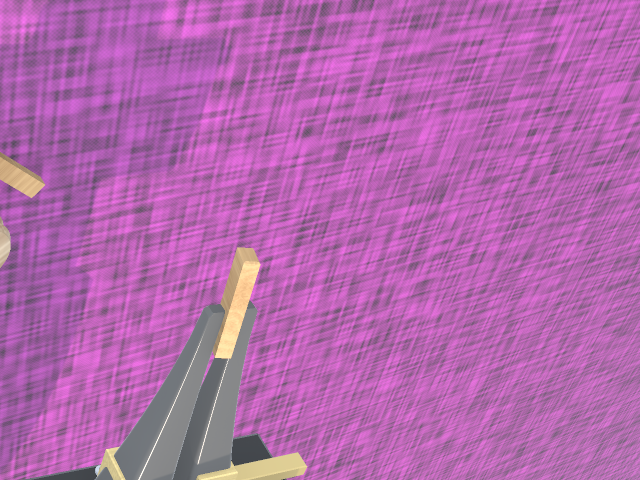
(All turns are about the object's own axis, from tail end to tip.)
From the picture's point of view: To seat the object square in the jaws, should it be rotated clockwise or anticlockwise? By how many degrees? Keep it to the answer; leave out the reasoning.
Anticlockwise, 14 degrees

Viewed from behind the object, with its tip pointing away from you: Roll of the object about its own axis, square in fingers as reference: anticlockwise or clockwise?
Anticlockwise
